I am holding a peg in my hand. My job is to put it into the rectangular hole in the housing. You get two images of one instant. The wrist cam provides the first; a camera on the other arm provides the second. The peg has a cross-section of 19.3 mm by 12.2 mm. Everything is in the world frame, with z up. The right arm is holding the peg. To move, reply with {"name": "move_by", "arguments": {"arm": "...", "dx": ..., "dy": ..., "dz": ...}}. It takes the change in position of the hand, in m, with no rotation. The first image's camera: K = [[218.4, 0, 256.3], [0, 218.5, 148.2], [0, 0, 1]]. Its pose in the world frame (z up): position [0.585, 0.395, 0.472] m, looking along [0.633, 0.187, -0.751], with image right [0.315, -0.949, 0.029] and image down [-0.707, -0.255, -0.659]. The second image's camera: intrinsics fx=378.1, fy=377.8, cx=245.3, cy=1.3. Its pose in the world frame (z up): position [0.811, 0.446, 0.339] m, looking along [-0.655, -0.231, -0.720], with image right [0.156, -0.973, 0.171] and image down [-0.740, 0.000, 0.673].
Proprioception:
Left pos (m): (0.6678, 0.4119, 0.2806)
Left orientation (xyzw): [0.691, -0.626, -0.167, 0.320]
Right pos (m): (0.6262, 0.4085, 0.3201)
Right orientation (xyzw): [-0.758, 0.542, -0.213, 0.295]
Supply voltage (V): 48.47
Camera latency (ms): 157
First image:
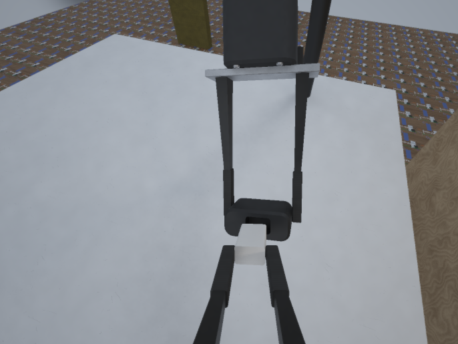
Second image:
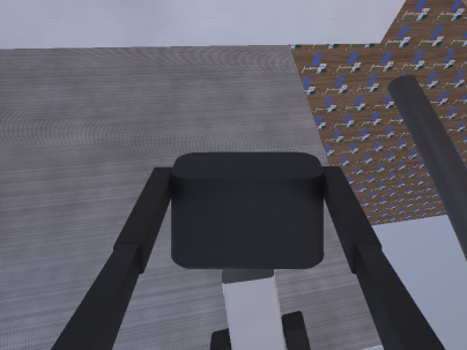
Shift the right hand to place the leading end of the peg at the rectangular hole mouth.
{"name": "move_by", "arguments": {"arm": "right", "dx": 0.0069, "dy": -0.0010, "dz": -0.0036}}
